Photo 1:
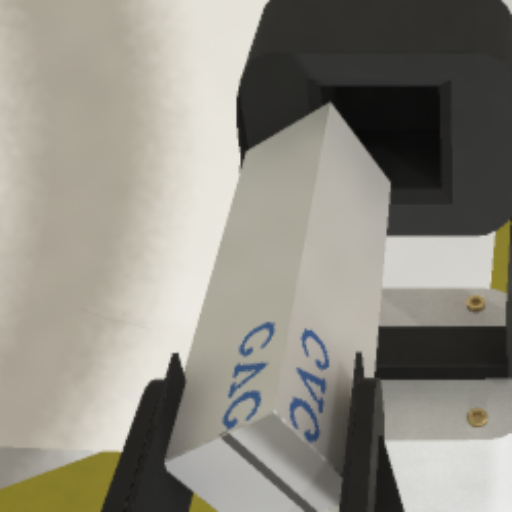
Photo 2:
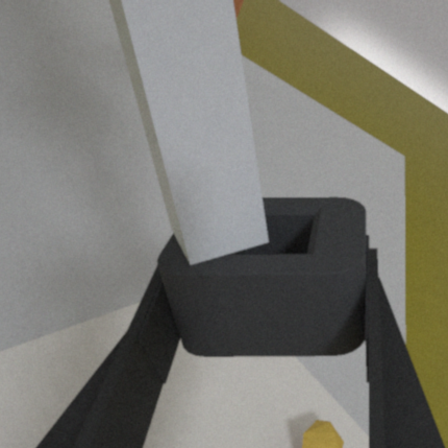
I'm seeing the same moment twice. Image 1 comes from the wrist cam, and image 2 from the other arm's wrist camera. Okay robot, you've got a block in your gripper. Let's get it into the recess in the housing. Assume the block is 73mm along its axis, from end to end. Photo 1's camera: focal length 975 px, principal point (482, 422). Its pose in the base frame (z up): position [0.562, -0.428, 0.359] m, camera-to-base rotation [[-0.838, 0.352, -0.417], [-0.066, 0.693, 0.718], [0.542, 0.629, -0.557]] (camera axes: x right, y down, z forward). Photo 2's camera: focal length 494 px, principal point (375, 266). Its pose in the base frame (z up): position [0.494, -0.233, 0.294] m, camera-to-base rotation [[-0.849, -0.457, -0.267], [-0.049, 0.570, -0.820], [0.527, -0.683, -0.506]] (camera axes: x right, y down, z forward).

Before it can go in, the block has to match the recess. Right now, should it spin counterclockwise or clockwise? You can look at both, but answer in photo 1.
clockwise

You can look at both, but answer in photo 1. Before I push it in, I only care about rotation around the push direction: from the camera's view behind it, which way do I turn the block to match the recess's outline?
Clockwise

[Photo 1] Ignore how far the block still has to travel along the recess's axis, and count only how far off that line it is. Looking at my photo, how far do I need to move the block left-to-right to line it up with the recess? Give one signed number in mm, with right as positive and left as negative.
+10.4 mm

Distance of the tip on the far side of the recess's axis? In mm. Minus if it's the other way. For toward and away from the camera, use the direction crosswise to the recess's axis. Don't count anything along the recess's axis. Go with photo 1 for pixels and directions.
6.5

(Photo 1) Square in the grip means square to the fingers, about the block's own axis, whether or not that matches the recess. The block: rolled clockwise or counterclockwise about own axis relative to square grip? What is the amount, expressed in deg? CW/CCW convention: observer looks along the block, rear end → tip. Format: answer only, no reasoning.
Counterclockwise, 31°
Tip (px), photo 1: (319, 166)
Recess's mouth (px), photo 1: (382, 145)
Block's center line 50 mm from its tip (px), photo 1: (285, 357)
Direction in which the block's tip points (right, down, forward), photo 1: [-0.02, -0.72, 0.69]
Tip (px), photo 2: (219, 236)
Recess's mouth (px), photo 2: (269, 227)
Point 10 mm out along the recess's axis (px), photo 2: (264, 191)
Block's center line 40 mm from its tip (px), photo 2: (181, 60)
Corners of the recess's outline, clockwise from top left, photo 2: (238, 208), (314, 208), (305, 249), (219, 250)
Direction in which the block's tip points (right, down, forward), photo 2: [0.00, 0.82, 0.57]
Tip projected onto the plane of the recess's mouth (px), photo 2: (219, 236)
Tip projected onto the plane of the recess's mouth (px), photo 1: (319, 166)
